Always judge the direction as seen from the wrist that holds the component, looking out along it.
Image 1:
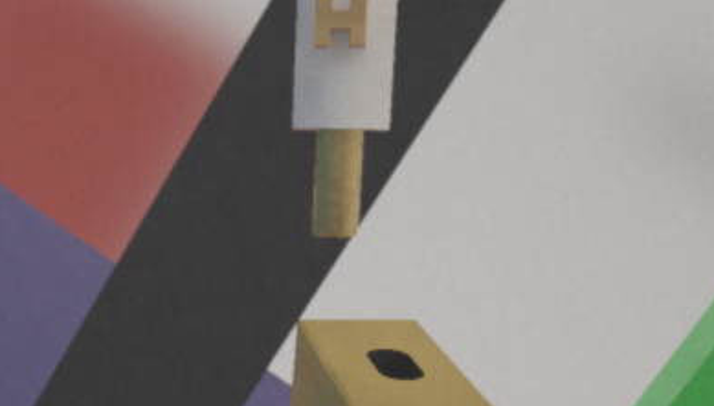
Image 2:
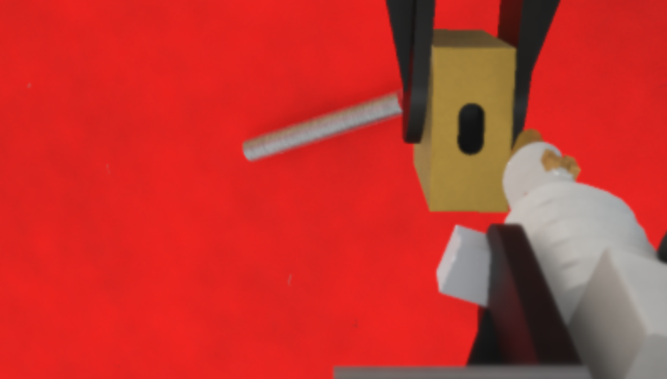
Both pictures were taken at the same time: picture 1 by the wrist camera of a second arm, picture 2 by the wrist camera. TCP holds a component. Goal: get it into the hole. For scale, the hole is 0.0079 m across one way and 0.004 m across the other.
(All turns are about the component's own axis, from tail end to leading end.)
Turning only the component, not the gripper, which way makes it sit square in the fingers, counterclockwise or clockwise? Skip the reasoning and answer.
Counterclockwise
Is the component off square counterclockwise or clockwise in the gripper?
Clockwise
